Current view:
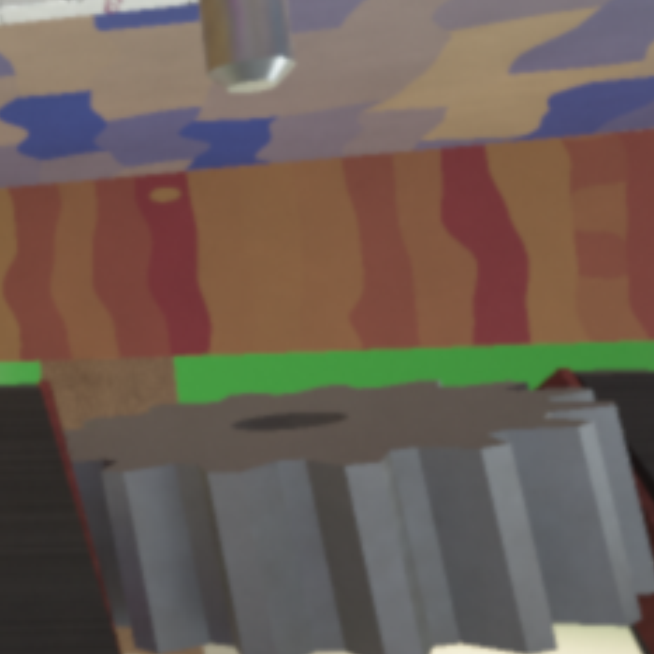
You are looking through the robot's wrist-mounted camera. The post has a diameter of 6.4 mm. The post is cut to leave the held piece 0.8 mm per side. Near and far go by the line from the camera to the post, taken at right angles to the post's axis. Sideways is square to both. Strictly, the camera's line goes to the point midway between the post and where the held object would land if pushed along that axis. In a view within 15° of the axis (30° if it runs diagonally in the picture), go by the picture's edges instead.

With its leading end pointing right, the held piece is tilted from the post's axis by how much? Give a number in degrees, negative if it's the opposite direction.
-4.5
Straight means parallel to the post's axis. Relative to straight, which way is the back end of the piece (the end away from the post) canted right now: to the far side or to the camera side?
Far side
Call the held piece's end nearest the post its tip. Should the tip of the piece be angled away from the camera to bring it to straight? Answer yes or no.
yes
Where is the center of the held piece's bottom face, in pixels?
(288, 421)
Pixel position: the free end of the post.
(252, 86)
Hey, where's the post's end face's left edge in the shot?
(227, 90)
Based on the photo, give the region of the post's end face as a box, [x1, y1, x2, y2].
[227, 80, 277, 92]
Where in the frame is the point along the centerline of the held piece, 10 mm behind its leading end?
(316, 555)
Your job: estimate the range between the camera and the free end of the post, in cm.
9.8 cm
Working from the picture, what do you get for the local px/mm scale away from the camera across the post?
3.0
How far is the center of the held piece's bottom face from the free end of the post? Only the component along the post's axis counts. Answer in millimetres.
26.0 mm
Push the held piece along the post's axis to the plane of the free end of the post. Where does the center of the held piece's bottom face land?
(247, 89)
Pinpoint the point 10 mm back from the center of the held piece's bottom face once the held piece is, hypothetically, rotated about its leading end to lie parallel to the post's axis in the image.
(305, 559)
